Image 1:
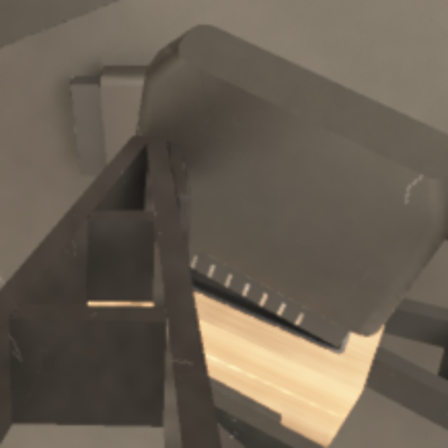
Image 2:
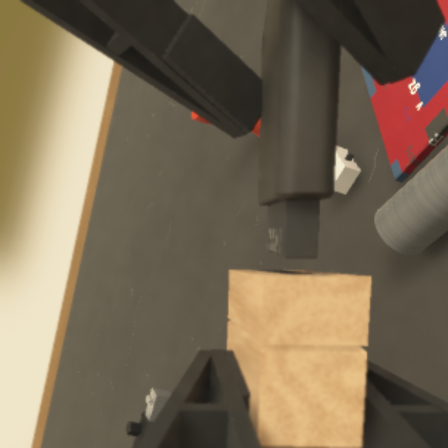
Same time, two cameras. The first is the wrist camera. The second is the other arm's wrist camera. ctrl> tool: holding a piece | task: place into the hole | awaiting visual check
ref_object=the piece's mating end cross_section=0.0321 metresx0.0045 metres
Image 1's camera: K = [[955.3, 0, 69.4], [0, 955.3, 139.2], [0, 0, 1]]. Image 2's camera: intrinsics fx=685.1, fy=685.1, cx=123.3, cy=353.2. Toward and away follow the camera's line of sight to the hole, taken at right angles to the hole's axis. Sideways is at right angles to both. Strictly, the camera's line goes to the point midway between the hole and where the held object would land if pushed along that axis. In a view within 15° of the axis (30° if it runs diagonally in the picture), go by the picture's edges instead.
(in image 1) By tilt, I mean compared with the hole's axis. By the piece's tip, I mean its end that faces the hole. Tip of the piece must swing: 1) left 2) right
2

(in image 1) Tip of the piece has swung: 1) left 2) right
1

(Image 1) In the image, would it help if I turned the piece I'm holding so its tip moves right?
Yes

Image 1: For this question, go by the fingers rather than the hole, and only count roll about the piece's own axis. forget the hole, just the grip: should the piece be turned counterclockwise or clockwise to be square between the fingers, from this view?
counterclockwise

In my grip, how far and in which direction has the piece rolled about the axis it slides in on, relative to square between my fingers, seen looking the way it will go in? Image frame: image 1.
30° clockwise

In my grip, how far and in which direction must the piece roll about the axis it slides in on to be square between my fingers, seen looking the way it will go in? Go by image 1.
30° counterclockwise

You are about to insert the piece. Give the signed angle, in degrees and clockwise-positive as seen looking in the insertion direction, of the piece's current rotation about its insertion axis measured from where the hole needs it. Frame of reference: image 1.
+5°
